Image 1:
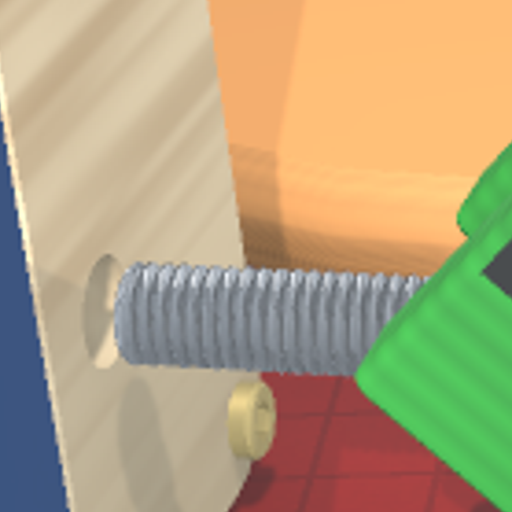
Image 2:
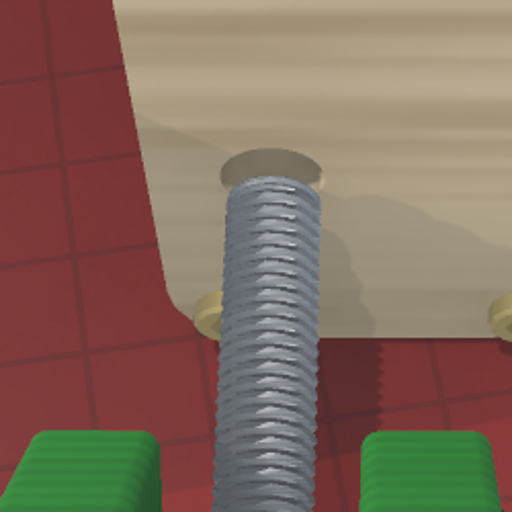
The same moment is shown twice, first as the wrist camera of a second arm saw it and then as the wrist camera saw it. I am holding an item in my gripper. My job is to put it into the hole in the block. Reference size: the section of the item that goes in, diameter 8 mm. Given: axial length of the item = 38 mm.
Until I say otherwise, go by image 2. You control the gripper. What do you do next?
It's lined up and straight, so guide it straight in.
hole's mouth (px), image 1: (105, 311)
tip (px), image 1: (132, 313)
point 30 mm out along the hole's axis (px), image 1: (487, 327)
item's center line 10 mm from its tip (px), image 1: (257, 319)
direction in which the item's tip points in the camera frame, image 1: [-0.95, -0.03, 0.30]
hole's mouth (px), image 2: (272, 177)
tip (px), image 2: (273, 200)
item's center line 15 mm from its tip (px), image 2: (268, 362)
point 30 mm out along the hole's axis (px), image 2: (262, 510)
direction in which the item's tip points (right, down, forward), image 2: [0.00, -0.90, 0.43]
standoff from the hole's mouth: 2.1 mm
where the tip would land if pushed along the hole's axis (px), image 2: (274, 178)
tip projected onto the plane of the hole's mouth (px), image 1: (107, 312)
